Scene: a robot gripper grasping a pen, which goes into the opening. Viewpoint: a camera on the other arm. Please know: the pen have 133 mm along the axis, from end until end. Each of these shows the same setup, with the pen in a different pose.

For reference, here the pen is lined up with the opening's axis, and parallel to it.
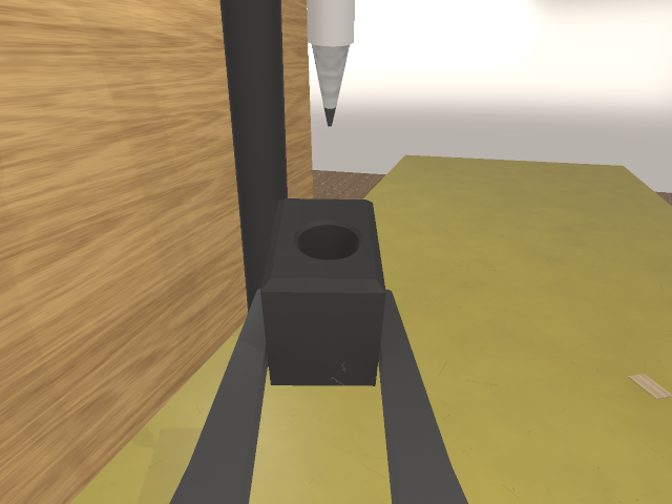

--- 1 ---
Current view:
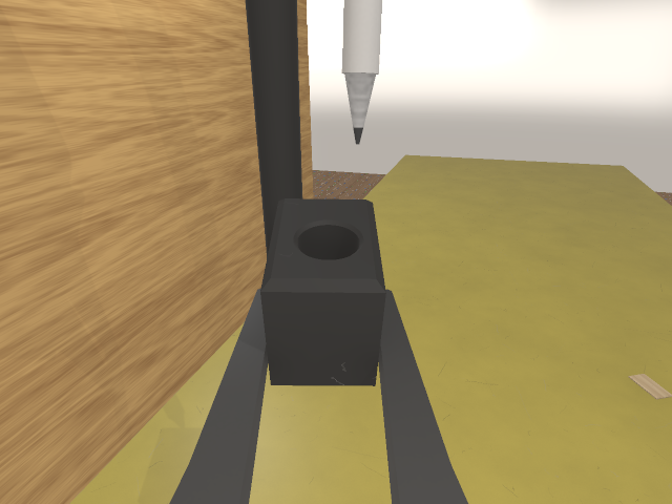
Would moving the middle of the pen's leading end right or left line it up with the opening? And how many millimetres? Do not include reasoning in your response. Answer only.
Left, 6.4 mm
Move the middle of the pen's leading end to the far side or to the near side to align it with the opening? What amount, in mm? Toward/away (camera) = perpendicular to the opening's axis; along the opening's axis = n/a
Near side, 13.7 mm
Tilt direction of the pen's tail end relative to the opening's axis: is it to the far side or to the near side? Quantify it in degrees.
Far side, 17°
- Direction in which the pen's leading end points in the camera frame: [-0.02, 0.95, 0.32]

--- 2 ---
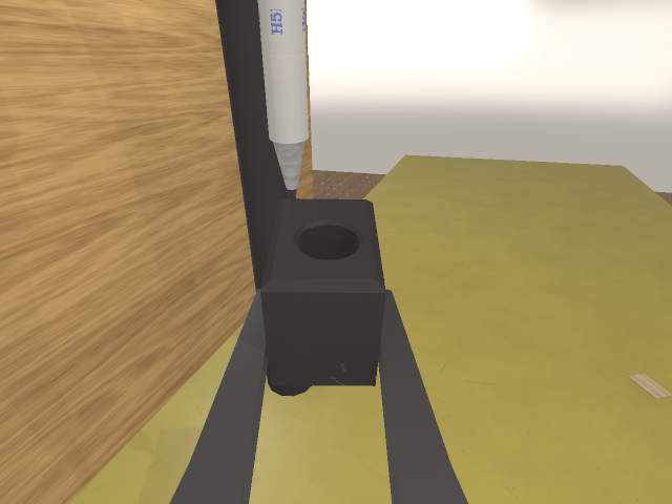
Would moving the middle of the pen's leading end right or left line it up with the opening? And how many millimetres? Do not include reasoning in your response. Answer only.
Right, 8.6 mm
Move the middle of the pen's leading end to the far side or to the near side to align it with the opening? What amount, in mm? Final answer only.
Near side, 3.1 mm
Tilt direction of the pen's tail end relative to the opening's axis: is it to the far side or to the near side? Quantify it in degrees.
Far side, 3°
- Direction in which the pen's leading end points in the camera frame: [0.00, 0.84, 0.55]

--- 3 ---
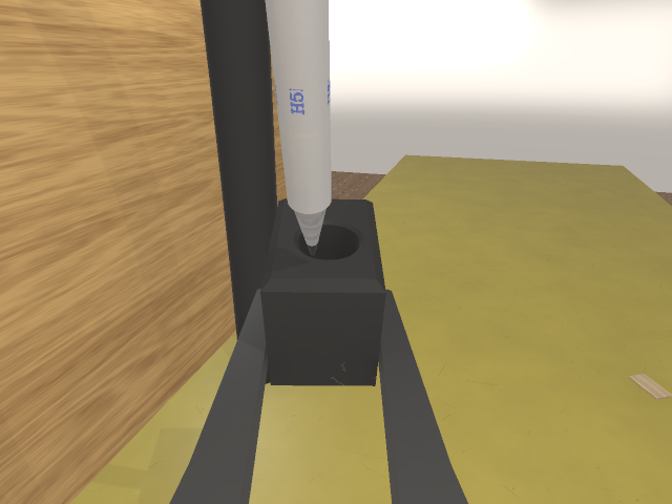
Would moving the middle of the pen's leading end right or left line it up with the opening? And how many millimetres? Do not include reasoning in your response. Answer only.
Right, 3.7 mm
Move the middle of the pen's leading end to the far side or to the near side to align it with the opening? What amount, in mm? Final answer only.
Far side, 10.3 mm
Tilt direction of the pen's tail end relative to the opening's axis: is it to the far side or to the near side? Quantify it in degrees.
Near side, 11°
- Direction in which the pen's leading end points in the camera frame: [0.00, 0.67, 0.74]
